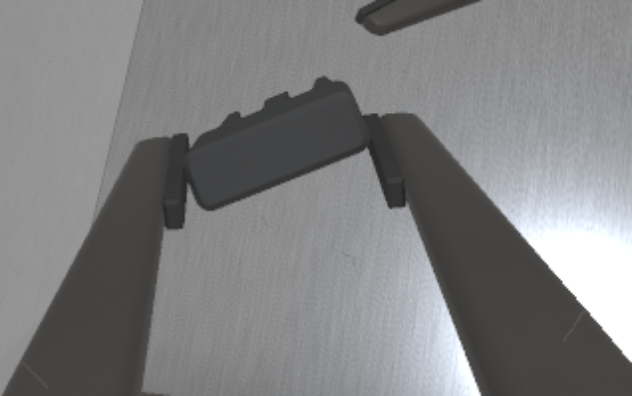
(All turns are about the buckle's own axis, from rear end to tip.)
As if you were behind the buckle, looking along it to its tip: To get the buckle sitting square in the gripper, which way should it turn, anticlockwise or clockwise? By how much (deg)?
clockwise, 16°
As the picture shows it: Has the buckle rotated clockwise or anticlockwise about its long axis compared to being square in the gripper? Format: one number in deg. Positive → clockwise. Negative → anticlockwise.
-16
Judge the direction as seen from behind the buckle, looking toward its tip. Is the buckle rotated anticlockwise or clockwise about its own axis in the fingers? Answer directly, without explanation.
anticlockwise
